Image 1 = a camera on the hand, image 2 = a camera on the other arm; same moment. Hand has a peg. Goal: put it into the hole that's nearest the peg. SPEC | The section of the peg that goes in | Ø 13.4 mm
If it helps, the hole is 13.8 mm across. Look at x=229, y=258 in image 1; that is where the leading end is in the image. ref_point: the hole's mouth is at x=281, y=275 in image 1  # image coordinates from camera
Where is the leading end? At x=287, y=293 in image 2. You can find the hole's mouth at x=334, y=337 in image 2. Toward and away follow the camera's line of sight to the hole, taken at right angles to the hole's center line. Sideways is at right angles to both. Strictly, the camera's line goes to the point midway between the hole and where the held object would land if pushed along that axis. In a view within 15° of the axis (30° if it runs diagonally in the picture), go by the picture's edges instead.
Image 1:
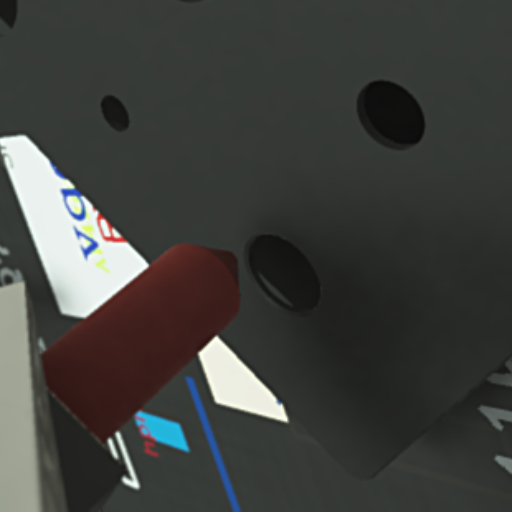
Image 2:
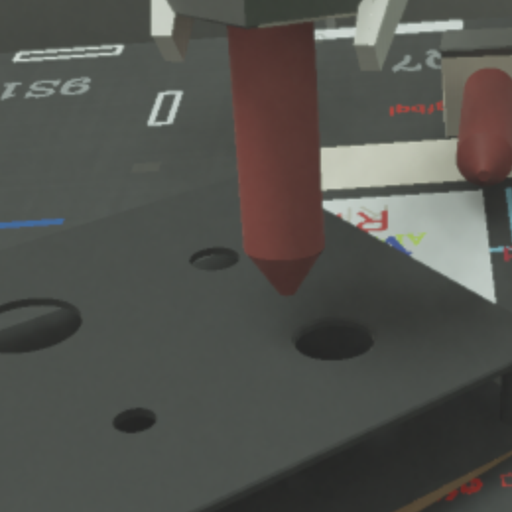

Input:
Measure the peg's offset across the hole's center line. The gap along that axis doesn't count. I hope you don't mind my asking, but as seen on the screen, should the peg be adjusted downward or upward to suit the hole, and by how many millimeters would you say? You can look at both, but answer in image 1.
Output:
Downward, 6.5 mm
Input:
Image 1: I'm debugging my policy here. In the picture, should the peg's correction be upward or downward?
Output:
Downward
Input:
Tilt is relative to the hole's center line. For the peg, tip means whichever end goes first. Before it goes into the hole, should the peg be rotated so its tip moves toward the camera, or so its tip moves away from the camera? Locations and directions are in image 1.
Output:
It should be rotated so its tip moves toward the camera.
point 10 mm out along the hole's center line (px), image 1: x=239, y=307
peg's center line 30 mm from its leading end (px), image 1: x=105, y=368
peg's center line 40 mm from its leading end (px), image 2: x=272, y=49
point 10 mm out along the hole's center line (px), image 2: x=331, y=286
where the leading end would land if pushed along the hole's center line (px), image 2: x=290, y=337
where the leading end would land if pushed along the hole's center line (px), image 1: x=266, y=231
